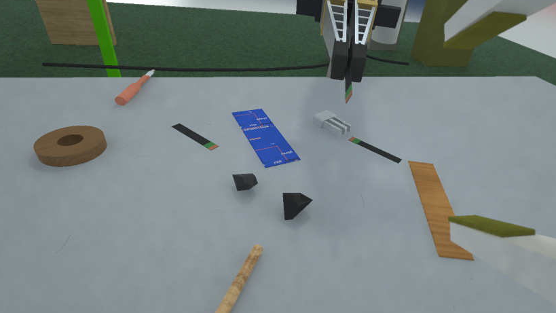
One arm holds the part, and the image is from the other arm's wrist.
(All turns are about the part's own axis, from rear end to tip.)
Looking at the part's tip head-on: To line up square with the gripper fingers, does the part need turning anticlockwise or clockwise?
anticlockwise
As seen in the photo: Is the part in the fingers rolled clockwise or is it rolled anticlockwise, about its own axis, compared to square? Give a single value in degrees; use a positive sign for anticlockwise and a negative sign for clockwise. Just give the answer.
-15.6
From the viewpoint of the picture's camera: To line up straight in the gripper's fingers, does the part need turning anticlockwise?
yes
